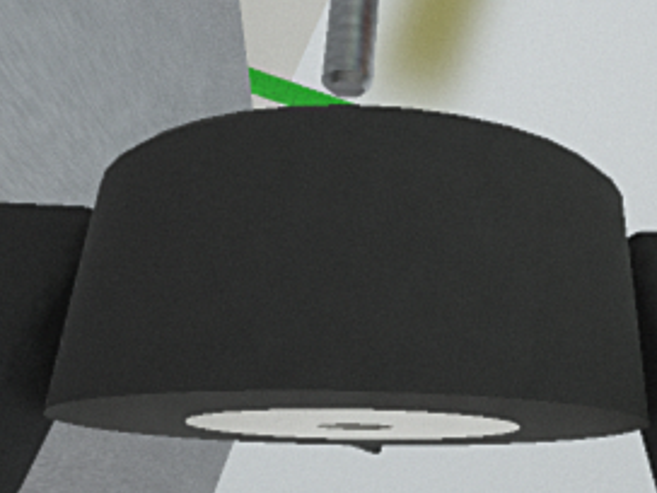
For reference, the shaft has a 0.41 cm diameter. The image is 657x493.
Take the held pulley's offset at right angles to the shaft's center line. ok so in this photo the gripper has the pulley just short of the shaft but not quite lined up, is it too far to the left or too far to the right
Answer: too far to the right
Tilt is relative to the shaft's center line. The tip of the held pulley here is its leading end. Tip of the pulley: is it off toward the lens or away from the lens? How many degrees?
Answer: Toward the lens, 2°
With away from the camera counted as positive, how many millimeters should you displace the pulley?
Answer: -0.6 mm
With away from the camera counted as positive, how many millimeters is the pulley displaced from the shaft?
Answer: 0.6 mm
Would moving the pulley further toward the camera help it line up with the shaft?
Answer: Yes
